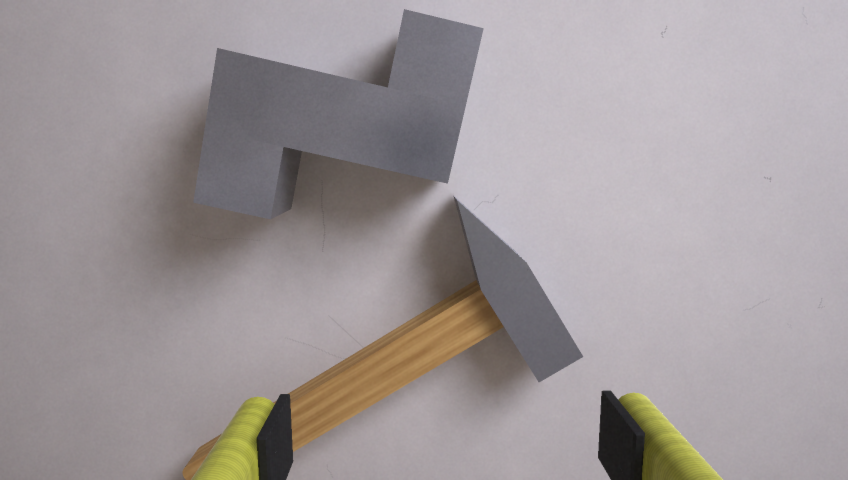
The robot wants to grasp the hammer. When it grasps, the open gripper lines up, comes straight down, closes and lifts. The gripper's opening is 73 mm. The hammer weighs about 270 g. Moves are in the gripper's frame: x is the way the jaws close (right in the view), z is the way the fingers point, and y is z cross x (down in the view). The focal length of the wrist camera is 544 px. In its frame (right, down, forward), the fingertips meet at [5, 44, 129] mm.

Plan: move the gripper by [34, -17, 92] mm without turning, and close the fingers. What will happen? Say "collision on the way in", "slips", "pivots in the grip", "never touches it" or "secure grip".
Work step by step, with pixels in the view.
Open fingertips: [427, 268] and [609, 267]
Their height above the table: 25 mm
Way in: clear.
Between the pads: nothing. They close 3 mm short of it.
Answer: never touches it

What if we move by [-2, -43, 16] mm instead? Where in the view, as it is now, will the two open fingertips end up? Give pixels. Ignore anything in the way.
[290, 238] and [577, 236]

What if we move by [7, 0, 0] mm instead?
[322, 427] and [628, 423]

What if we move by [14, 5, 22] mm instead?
[361, 403] and [622, 400]
